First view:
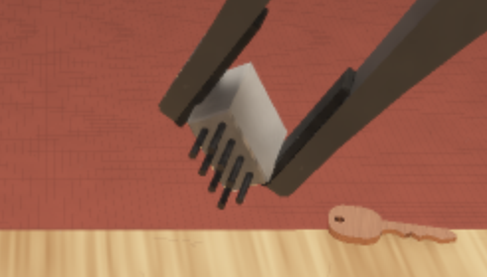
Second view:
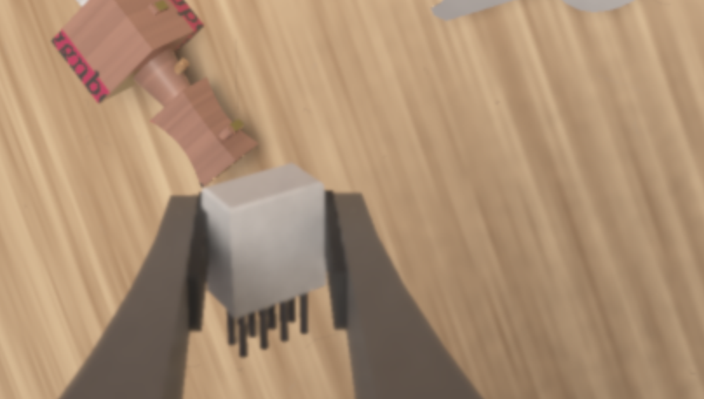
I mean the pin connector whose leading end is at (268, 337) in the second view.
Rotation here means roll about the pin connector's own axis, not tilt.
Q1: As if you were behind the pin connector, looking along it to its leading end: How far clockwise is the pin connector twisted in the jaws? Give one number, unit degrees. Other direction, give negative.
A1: -30.1
